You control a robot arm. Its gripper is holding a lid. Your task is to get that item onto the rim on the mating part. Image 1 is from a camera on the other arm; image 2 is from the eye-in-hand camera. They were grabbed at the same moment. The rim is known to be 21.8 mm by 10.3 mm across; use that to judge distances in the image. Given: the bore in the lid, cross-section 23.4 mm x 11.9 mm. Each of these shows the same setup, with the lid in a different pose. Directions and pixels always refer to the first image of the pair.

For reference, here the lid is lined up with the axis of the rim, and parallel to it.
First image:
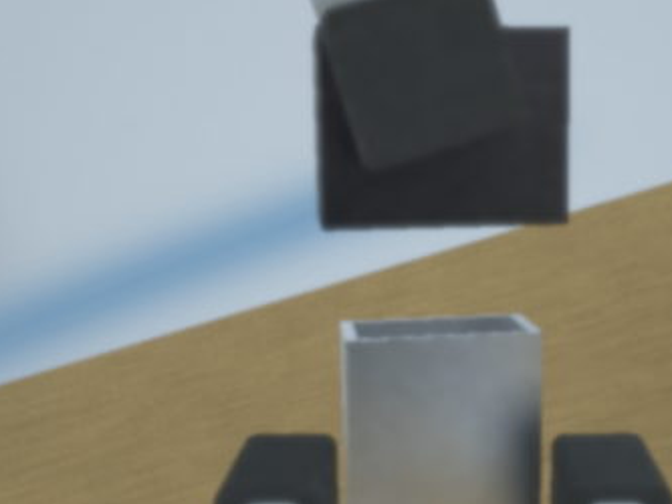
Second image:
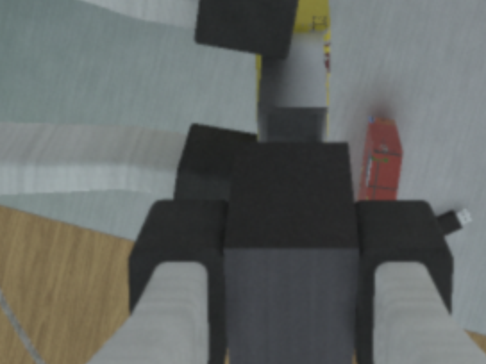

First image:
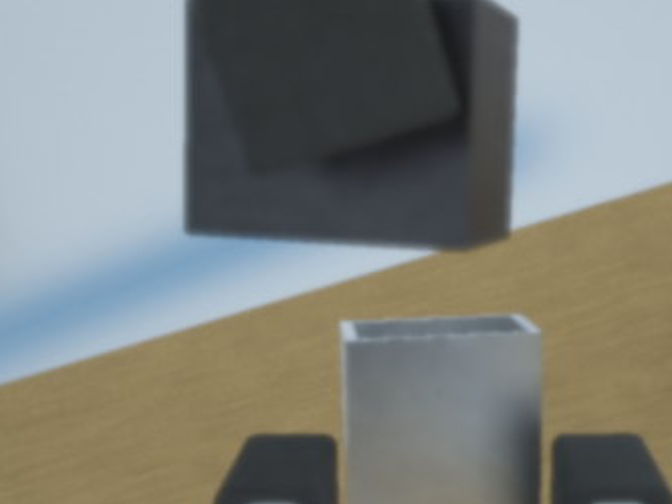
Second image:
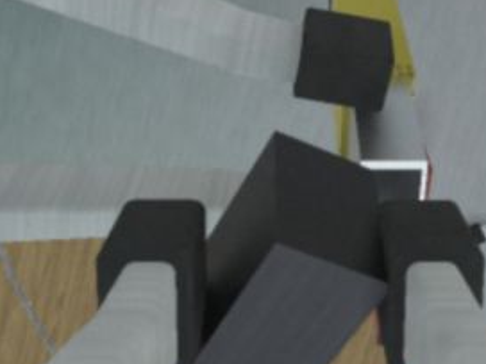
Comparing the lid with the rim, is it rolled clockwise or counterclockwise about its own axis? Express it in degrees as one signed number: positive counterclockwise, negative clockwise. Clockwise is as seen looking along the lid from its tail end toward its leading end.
-27.2
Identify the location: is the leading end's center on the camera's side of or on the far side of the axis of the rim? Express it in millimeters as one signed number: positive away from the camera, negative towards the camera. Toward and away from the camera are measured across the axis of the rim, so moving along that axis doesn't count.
-18.5
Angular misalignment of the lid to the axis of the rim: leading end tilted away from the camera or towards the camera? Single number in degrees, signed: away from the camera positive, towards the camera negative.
-1.7
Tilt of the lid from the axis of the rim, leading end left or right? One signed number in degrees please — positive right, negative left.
-2.5
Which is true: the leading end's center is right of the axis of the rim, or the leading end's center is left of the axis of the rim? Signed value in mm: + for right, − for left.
-8.6
